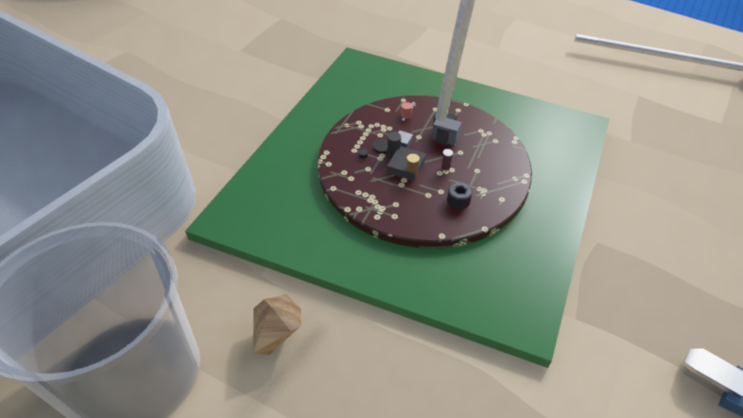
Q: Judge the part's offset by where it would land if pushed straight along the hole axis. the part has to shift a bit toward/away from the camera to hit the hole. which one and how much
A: away, 2.9 mm
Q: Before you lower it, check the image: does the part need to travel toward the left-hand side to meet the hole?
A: No
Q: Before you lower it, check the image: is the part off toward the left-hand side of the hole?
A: Yes
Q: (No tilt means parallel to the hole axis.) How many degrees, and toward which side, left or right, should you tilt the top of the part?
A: 5 degrees, left
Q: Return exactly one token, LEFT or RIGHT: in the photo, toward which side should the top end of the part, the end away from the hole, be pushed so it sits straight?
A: LEFT
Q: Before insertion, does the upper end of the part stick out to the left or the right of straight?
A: right
